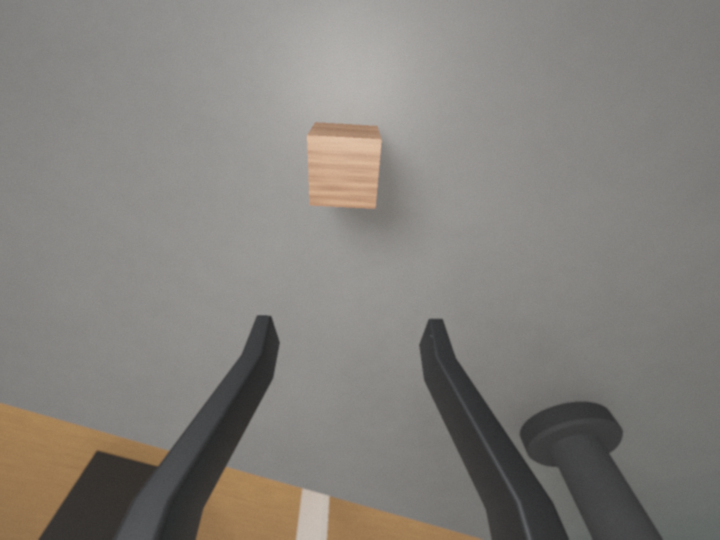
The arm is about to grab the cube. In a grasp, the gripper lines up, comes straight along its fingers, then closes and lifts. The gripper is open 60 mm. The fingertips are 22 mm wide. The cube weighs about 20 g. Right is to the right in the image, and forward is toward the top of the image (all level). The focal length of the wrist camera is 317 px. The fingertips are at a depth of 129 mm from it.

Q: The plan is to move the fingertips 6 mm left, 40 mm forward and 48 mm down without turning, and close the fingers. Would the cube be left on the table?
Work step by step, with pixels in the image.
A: Open fingertips: (271, 192) and (401, 196)
Their height above the table: 38 mm
Way in: clear.
Between the pads: nothing. They close 3 mm short of it.
Answer: Yes.
